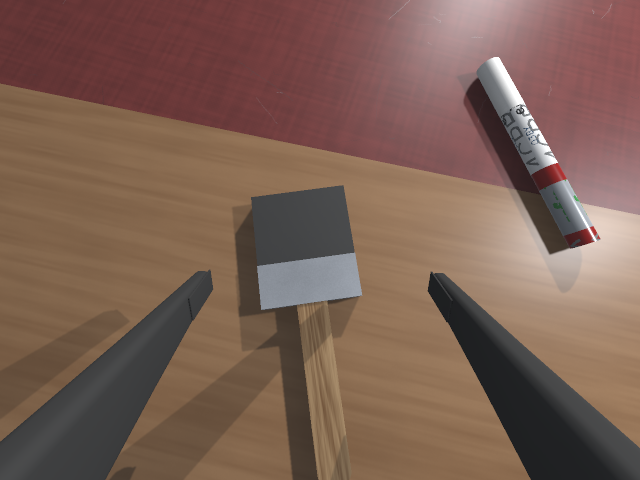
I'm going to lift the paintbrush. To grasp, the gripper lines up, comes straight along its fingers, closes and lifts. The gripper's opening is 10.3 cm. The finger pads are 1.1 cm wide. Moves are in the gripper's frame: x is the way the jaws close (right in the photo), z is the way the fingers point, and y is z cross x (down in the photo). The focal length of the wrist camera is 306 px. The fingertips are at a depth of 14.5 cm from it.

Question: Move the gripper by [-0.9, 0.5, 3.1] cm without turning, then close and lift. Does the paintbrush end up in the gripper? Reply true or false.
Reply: false
